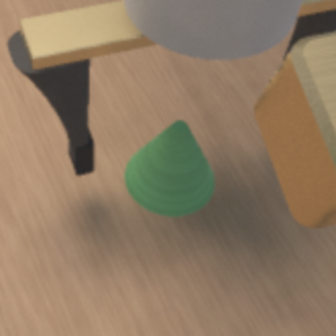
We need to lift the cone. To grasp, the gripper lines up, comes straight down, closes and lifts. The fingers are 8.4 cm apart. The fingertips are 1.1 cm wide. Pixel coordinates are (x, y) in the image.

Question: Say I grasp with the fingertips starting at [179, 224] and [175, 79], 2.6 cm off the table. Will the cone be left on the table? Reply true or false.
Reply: false
